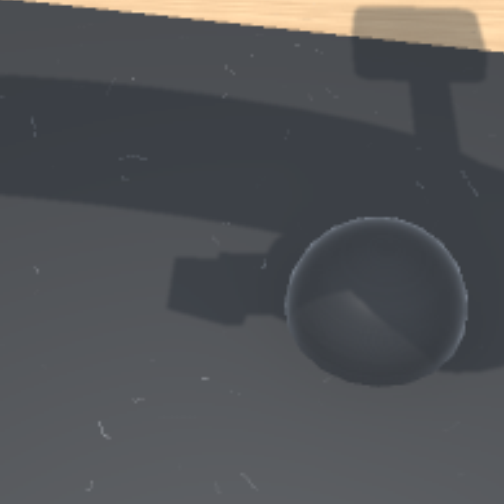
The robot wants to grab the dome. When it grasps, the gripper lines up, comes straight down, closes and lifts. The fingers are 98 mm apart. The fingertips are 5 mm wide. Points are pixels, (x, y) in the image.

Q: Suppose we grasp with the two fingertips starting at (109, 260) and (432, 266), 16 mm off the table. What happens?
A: A finger hits the dome on the way in.
